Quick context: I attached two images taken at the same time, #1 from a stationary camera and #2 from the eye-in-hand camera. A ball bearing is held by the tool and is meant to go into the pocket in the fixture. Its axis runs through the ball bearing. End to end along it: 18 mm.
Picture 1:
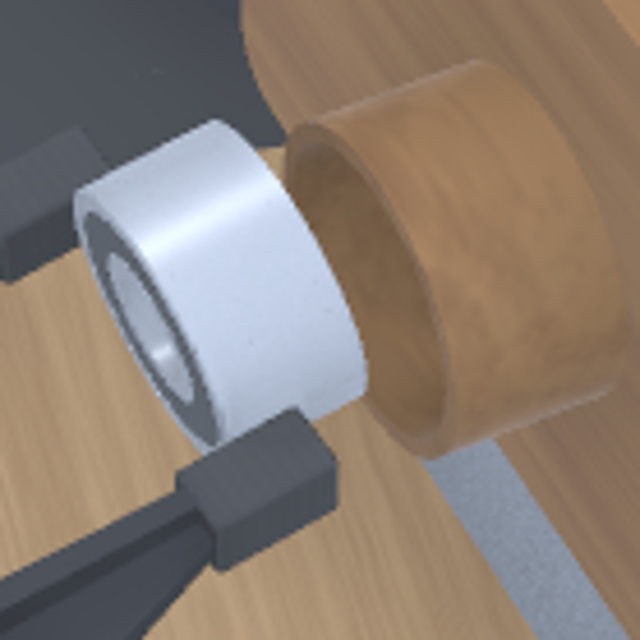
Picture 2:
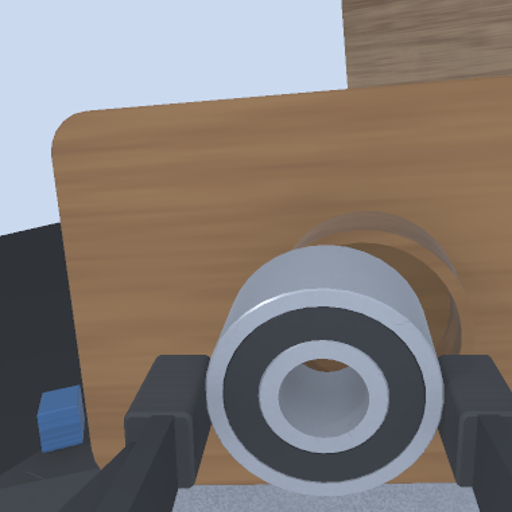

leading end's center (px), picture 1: (284, 258)
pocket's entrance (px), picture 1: (366, 290)
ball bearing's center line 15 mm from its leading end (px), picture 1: (173, 316)
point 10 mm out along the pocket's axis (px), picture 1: (290, 319)
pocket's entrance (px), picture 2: (365, 335)
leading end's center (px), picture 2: (326, 338)
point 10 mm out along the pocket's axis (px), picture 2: (363, 356)
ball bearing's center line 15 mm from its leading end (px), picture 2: (324, 386)
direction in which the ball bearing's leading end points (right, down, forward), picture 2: [0.03, -0.26, 0.97]
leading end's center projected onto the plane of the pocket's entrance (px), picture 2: (330, 323)
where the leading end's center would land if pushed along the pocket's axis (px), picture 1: (341, 237)
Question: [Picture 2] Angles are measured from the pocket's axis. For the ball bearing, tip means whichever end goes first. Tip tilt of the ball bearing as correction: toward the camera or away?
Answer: As correction, the tip should be tilted 7° away from the camera.
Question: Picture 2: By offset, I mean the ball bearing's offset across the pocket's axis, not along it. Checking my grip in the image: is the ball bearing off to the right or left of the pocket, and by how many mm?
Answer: Left, 7 mm
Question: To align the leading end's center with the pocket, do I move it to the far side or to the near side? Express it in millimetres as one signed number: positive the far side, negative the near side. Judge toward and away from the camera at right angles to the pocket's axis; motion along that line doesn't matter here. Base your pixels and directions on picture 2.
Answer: 1
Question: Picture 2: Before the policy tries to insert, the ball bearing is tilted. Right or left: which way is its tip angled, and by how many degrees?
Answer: Left, 5 degrees
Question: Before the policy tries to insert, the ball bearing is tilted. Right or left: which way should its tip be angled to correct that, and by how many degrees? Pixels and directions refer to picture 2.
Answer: Right, 5 degrees
